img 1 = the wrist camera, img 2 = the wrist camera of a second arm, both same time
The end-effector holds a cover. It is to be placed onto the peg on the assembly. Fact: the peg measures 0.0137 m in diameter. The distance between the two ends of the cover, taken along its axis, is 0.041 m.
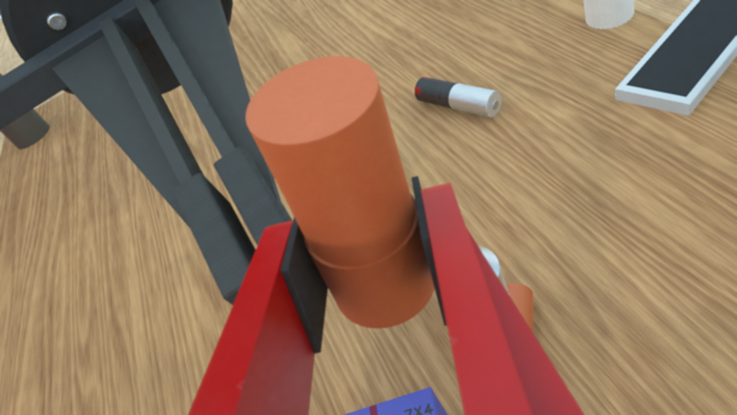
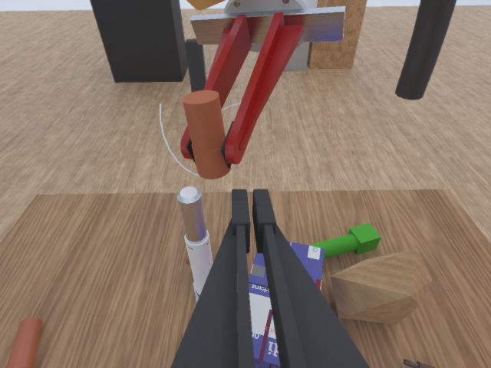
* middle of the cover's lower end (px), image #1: [384, 283]
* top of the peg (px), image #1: [462, 265]
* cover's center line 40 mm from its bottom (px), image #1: [312, 101]
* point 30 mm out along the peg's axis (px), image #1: [417, 154]
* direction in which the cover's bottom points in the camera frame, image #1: [0.24, 0.66, 0.71]
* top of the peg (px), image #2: [188, 192]
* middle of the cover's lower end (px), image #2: [214, 169]
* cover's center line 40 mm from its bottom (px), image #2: [200, 98]
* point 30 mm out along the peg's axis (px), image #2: [180, 147]
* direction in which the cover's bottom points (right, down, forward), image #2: [0.10, 0.80, 0.60]
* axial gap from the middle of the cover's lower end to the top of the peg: 12 mm
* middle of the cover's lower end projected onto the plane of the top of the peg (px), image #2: [216, 186]
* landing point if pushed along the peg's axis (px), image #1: [406, 321]
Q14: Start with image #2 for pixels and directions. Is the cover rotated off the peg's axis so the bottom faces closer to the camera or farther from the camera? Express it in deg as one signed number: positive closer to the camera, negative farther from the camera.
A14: 5
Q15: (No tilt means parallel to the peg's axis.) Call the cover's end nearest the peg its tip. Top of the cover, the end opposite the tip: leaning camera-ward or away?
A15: Away
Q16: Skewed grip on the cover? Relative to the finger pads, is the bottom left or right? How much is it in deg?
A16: 0 degrees
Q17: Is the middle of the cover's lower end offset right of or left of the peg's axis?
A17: right
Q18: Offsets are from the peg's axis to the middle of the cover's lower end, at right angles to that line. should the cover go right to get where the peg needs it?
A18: no
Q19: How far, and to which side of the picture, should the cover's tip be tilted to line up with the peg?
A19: 4° to the left
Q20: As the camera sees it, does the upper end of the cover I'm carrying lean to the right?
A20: No
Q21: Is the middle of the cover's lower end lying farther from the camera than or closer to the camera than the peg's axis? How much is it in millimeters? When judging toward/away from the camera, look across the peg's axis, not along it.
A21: farther, 1 mm
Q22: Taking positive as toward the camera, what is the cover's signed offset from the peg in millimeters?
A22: -1 mm
